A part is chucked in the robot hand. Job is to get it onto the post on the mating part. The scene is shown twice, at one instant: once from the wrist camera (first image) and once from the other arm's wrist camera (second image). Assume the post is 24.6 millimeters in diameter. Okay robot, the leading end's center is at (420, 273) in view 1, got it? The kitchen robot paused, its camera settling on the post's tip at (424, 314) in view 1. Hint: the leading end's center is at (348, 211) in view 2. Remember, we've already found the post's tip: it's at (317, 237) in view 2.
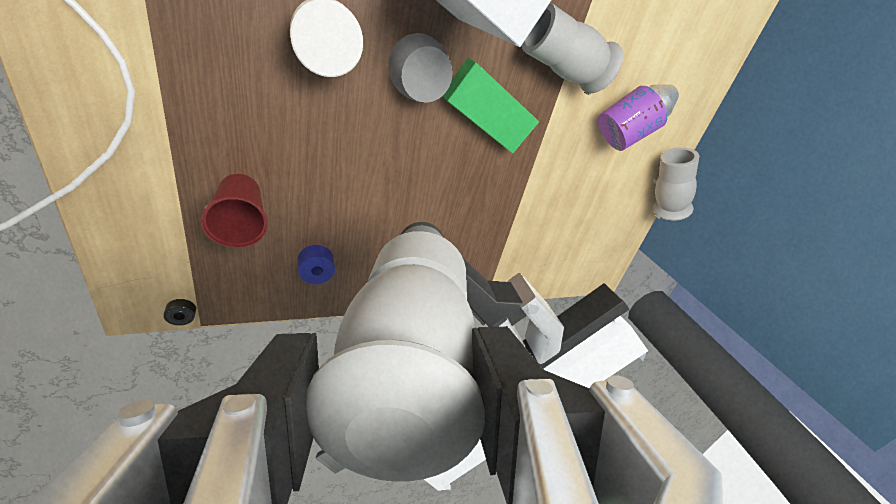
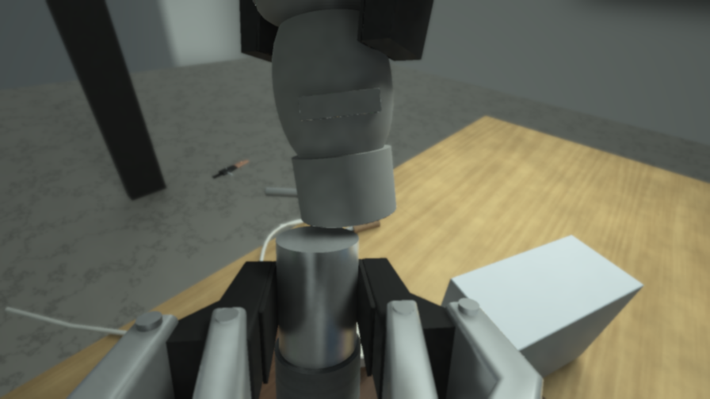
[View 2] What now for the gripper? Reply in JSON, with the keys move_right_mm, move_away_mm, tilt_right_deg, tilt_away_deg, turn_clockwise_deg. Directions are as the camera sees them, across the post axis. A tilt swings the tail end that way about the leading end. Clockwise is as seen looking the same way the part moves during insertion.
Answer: {"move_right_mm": -9.9, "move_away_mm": -16.0, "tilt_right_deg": 8, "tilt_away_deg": 1, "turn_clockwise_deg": 0}
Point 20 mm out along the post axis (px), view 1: (425, 341)
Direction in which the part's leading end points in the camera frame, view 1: [0.02, -0.42, 0.91]
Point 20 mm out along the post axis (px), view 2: (317, 170)
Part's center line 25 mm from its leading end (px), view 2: (339, 139)
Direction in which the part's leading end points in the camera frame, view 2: [0.11, 0.96, 0.24]
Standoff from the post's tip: 3.8 mm
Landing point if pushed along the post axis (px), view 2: (348, 222)
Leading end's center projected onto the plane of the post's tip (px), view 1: (420, 269)
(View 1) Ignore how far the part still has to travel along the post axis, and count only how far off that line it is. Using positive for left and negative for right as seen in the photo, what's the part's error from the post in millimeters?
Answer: +1.0 mm
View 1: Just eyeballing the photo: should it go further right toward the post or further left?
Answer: It should go further right.
